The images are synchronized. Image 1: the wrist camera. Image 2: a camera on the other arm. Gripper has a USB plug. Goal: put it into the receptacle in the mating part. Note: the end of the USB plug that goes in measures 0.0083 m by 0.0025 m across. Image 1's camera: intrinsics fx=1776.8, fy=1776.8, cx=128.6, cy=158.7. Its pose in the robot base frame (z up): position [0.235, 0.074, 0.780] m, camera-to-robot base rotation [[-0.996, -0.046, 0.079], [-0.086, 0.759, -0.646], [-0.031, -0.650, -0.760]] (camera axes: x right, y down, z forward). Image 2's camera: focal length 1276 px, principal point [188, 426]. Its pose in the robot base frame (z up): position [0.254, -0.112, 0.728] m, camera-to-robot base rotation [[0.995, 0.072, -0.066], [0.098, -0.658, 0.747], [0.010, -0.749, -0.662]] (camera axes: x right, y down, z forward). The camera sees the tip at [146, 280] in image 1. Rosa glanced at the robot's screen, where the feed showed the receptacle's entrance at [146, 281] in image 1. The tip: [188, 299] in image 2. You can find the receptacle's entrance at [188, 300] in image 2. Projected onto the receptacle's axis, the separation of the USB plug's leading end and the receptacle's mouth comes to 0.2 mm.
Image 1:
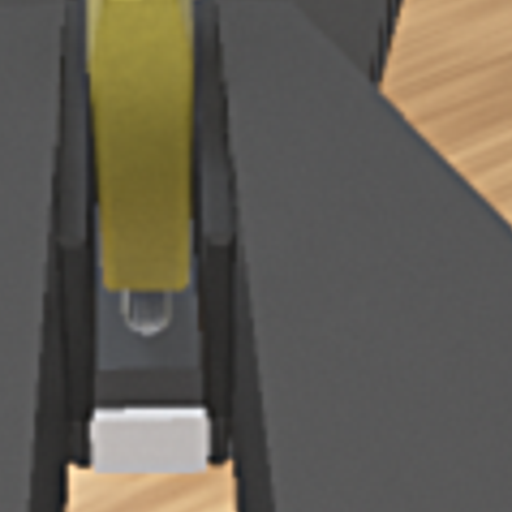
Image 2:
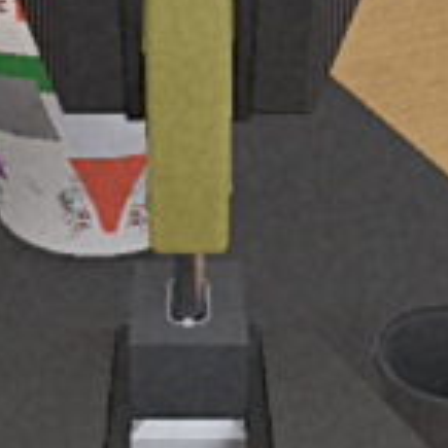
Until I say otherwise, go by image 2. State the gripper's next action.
It's lined up and straight, so slide it straight in.
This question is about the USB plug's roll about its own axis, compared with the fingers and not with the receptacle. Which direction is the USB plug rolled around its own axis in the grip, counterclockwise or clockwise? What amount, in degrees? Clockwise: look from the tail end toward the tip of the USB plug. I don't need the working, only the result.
0.0°
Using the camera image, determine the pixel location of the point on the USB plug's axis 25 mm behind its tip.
[188, 28]
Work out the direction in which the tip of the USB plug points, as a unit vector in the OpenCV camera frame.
[0.00, 0.83, 0.55]
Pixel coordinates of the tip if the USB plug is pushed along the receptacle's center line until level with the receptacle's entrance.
[188, 300]
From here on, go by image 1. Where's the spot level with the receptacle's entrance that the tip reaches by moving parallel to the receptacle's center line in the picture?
[146, 281]
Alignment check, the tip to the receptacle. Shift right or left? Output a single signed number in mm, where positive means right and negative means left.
0.0
